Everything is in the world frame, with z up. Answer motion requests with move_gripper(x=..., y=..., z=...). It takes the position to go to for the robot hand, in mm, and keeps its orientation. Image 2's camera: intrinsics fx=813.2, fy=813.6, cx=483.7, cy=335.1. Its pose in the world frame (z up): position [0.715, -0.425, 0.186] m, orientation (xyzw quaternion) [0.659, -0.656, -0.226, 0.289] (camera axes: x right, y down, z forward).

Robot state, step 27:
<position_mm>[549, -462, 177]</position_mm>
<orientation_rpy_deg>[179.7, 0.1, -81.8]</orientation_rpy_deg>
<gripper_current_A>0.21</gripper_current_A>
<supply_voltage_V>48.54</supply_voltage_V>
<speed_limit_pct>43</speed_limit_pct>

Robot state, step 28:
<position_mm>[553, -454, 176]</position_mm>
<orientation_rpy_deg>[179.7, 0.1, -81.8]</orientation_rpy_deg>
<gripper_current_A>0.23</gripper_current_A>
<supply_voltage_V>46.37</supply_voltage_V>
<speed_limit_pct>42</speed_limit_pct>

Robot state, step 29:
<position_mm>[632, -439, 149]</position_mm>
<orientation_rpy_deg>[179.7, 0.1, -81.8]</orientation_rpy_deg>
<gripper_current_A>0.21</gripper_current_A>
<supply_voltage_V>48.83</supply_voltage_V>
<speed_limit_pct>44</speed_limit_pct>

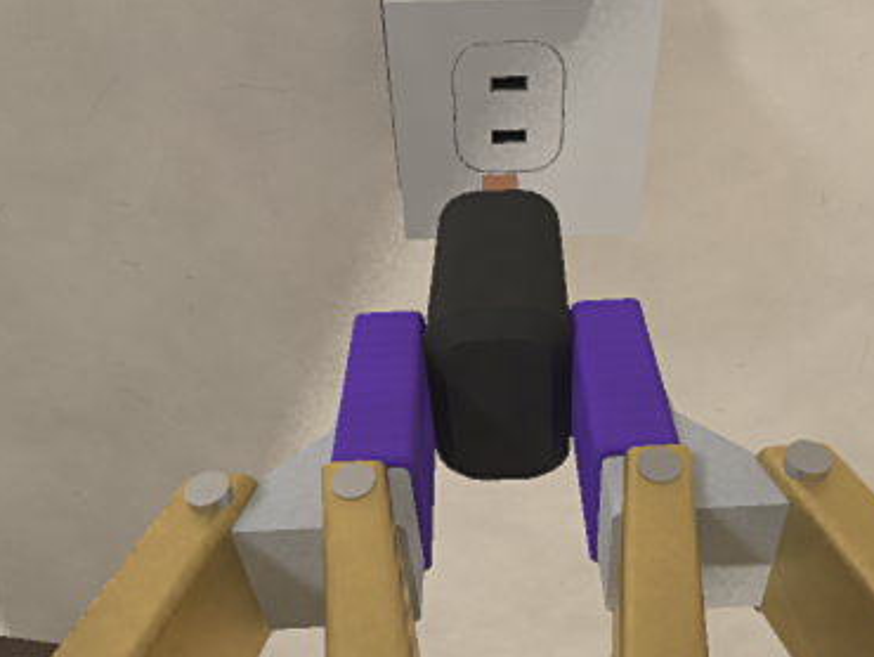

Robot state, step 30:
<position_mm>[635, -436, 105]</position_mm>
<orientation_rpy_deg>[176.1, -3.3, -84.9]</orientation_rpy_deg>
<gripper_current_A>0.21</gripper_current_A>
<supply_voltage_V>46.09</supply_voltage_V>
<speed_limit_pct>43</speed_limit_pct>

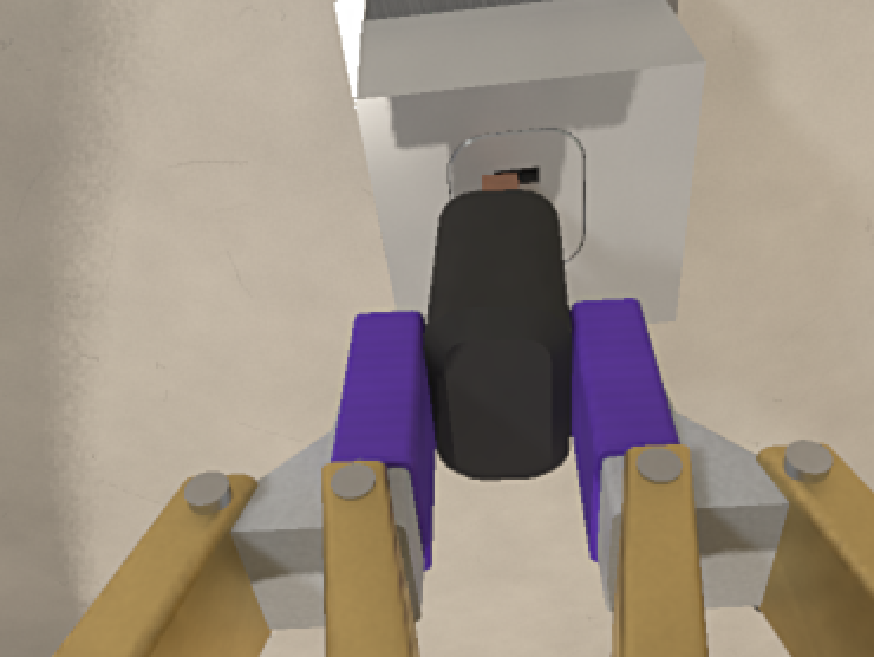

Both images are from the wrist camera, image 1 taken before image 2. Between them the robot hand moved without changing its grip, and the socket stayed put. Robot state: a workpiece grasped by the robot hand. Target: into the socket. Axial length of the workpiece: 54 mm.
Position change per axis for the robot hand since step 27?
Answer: [86, 26, -72]
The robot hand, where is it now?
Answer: [635, -436, 105]
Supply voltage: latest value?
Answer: 46.09 V
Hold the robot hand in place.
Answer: move_gripper(x=635, y=-436, z=105)
